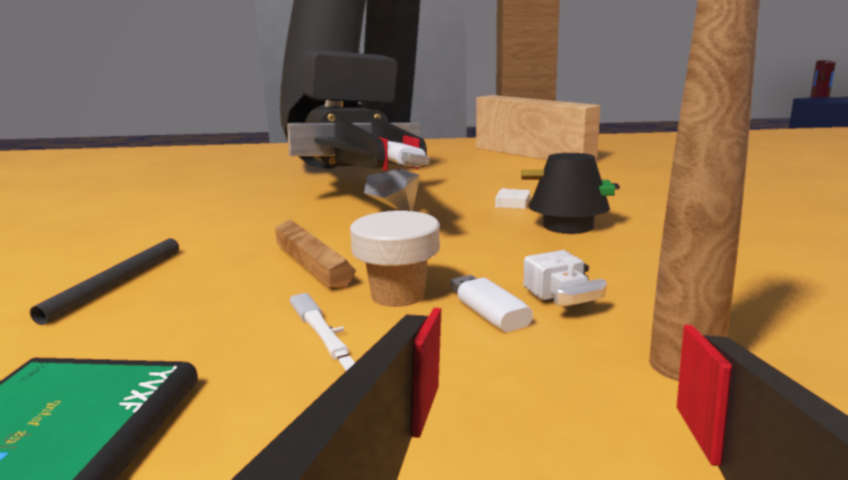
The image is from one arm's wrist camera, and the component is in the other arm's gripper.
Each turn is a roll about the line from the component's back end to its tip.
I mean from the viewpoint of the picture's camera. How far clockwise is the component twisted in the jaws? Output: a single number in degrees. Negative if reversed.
+10
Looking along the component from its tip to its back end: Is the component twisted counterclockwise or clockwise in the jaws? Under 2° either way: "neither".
clockwise
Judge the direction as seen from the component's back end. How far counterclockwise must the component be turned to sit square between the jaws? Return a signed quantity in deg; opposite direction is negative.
-10
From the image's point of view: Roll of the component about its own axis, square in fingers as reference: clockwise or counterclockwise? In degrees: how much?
clockwise, 10°
